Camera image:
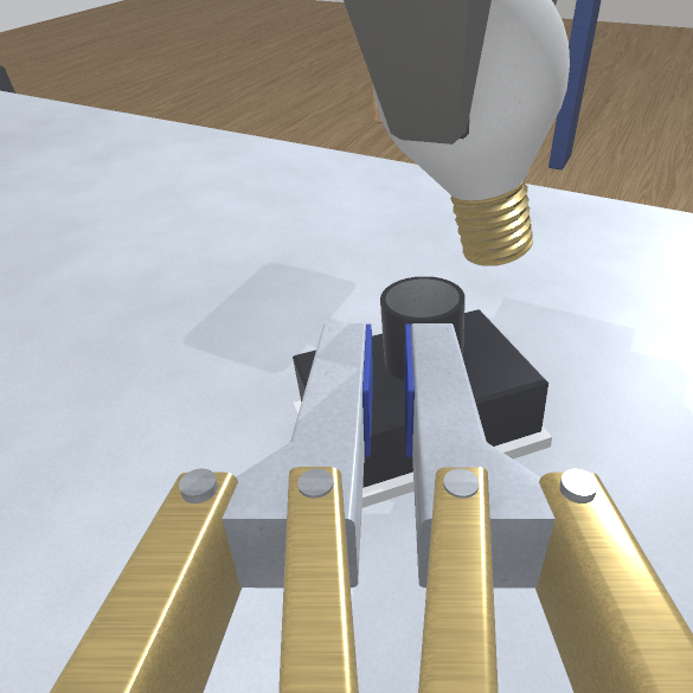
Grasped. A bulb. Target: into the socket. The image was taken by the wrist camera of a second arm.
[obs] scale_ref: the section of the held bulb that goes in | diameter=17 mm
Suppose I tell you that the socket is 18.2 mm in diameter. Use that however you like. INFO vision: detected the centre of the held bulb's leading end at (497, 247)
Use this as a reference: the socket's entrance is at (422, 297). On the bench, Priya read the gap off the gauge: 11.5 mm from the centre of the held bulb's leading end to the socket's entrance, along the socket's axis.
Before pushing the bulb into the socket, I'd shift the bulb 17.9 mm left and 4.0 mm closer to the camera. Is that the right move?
Not yet. Tilt the bulb's rear end 12° right and 4° farther from the camera, pivoting on its leading end. Then make that move, and guide it straight in.
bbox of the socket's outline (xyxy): [385, 279, 459, 317]
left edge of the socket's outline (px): (386, 296)
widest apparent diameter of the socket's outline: 73 px
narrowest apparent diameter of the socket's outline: 38 px
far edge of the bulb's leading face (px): (496, 231)
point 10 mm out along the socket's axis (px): (421, 260)
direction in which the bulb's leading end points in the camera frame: [0.27, 0.74, 0.62]
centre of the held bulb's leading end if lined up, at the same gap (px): (421, 255)
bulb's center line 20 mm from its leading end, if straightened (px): (503, 163)
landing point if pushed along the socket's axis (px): (495, 289)
